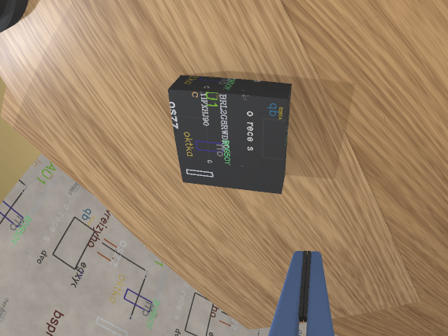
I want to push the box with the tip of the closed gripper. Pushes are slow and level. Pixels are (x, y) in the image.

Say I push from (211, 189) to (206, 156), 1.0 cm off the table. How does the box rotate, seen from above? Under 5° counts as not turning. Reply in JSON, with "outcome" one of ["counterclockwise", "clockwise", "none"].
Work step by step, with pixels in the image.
In the image, it goes mostly up.
The center of mass is at (231, 136).
The push's line passes left of the center of mass.
Pushing up, left of the center of mass, turns it clockwise.
Answer: {"outcome": "clockwise"}
